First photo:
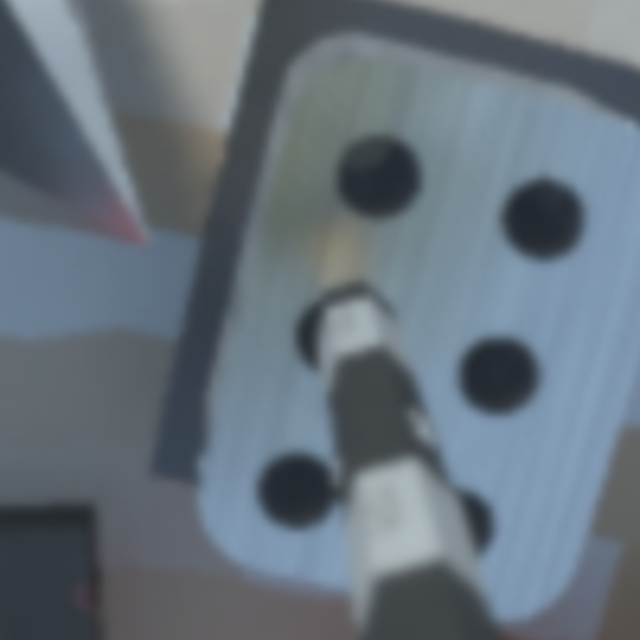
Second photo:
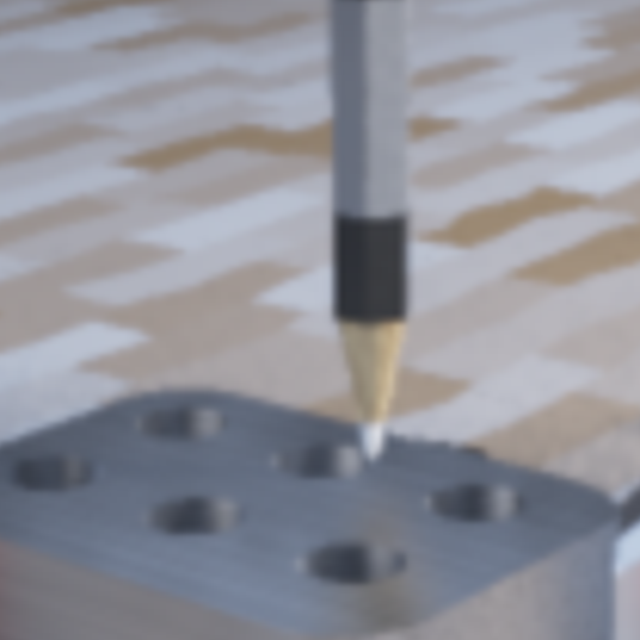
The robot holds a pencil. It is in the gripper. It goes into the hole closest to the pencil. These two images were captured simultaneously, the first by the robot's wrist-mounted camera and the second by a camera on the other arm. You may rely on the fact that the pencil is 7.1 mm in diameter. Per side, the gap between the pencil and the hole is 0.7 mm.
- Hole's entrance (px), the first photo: (337, 336)
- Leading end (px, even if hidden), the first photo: (347, 289)
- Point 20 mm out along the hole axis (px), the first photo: (346, 384)
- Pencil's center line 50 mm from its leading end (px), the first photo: (377, 418)
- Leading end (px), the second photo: (371, 456)
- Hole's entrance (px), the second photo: (322, 461)
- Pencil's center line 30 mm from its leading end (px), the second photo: (370, 113)
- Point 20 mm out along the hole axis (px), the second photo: (320, 239)
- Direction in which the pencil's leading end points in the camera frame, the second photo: [-0.01, 0.95, 0.30]
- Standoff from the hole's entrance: 1.5 mm
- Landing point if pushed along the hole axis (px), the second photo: (371, 472)
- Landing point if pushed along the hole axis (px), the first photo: (346, 286)

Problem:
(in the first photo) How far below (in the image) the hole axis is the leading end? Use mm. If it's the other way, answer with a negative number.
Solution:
-5.1

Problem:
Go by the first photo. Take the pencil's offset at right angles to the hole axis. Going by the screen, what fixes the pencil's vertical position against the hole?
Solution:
Bring it lower

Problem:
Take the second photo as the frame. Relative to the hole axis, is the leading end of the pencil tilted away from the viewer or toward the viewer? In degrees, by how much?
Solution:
0.0 deg
